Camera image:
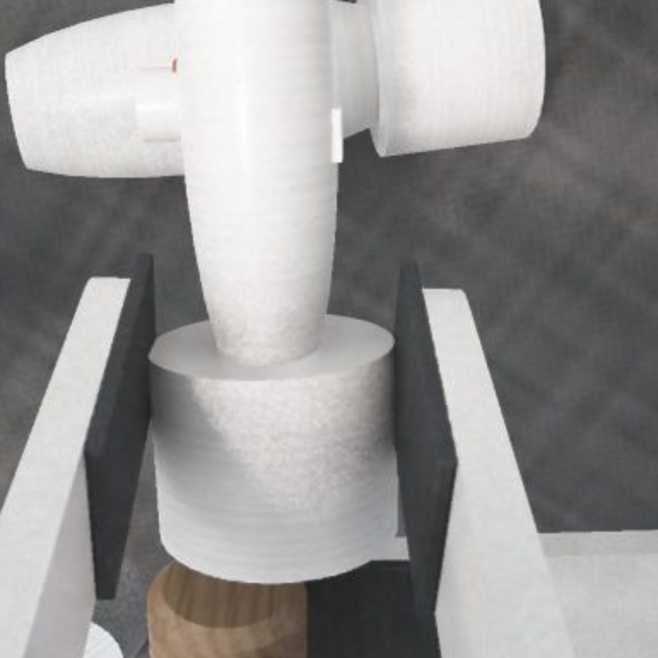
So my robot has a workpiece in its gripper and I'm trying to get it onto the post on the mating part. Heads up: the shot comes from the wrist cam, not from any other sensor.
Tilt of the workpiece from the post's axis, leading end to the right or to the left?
Right

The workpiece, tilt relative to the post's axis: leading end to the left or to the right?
Right

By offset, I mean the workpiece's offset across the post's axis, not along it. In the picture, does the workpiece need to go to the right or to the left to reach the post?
It needs to go to the left.

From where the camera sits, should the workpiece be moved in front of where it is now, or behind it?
in front

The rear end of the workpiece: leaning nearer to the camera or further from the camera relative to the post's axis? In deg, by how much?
Further, 10.4°

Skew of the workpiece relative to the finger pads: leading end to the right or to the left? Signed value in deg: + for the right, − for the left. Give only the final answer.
4.4
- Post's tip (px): (226, 583)
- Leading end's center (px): (278, 525)
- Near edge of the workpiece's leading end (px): (281, 584)
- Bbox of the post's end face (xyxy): [161, 543, 291, 628]
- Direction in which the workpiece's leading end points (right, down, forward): [0.05, 0.97, 0.22]
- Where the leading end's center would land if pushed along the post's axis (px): (278, 574)
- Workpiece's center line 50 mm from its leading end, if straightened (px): (278, 146)
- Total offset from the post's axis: 7.0 mm
